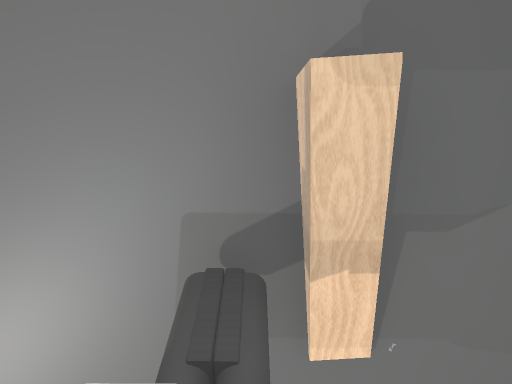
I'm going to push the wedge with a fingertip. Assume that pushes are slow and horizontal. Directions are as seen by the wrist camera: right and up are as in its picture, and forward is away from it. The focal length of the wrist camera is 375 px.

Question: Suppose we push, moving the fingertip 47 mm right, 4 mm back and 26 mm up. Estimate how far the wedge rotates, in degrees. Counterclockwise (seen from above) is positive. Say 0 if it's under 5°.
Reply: 42
